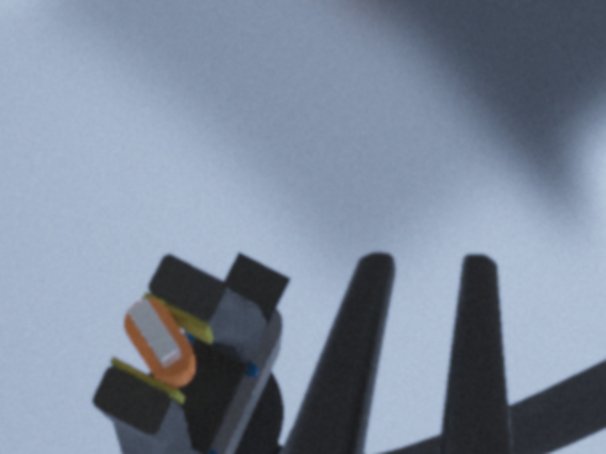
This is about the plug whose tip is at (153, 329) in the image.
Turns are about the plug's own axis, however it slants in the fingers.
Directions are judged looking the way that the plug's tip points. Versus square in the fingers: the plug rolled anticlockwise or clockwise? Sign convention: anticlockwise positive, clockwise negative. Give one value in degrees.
29
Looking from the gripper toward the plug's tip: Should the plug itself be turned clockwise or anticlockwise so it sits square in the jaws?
Clockwise
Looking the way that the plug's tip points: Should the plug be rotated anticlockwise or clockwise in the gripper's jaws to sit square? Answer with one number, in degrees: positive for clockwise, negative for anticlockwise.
29
